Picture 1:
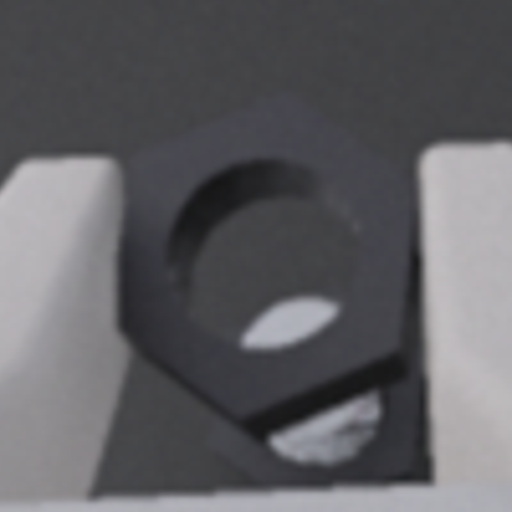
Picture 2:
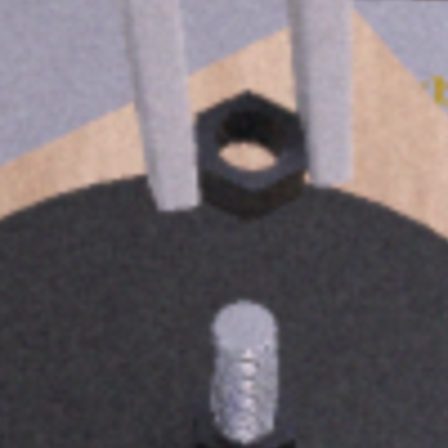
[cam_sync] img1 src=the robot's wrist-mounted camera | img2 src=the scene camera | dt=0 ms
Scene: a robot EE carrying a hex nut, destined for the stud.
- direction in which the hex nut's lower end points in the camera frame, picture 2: [-0.08, 0.54, 0.84]

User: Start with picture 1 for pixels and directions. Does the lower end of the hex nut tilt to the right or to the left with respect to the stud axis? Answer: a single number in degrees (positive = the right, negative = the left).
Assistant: 4

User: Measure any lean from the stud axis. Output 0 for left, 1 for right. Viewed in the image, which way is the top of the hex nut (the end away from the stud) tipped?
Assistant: 0
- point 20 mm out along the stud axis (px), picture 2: (245, 225)
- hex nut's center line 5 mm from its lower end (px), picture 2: (249, 148)
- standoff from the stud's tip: 29.9 mm
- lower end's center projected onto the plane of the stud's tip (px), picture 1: (307, 364)

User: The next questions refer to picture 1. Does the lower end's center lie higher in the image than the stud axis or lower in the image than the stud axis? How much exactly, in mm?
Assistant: higher, 0.1 mm
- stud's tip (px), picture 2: (244, 326)
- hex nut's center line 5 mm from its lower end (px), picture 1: (268, 261)
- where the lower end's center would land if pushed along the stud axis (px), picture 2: (244, 326)
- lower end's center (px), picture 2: (245, 173)
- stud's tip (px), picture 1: (307, 365)
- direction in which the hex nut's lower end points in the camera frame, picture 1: [0.02, 0.31, 0.95]
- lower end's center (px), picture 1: (282, 286)
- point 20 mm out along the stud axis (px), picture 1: (292, 317)
